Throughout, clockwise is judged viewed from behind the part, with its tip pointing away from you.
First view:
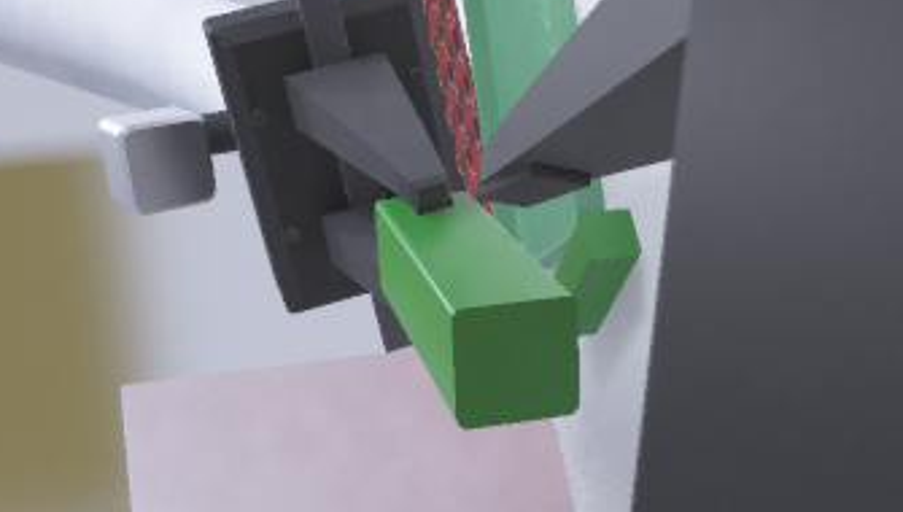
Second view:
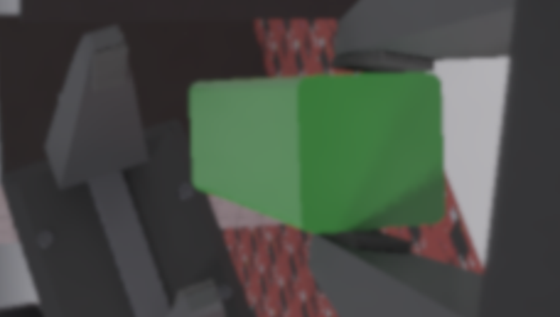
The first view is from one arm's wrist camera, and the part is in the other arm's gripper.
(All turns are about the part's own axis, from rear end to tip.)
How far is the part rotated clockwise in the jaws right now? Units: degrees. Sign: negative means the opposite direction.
-9
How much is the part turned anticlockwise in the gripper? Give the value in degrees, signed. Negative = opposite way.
9
